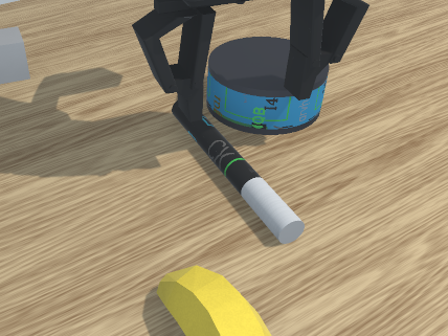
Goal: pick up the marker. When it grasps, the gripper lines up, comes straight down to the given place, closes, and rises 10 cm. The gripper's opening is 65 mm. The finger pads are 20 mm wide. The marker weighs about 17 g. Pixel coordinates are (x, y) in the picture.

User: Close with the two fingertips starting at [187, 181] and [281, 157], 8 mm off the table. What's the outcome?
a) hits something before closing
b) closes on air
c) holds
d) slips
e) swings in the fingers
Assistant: c
